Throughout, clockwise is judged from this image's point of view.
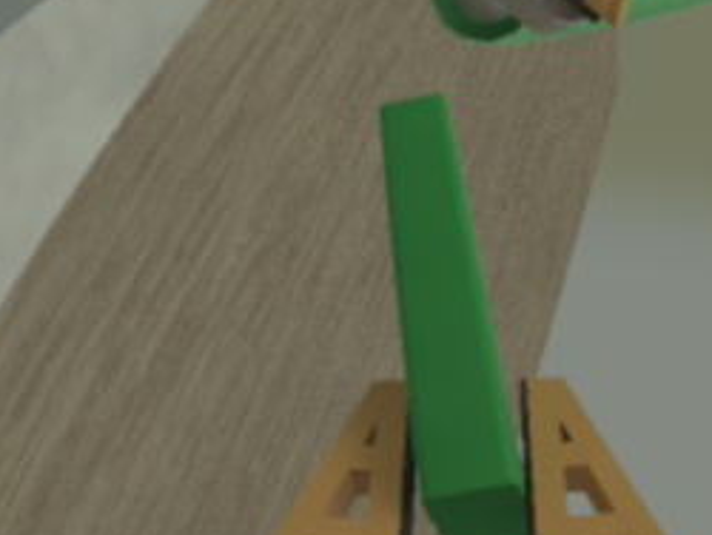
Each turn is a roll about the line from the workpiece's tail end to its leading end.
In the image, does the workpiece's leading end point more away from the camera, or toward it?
away

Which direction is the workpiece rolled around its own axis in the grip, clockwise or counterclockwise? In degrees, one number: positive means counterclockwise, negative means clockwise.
7
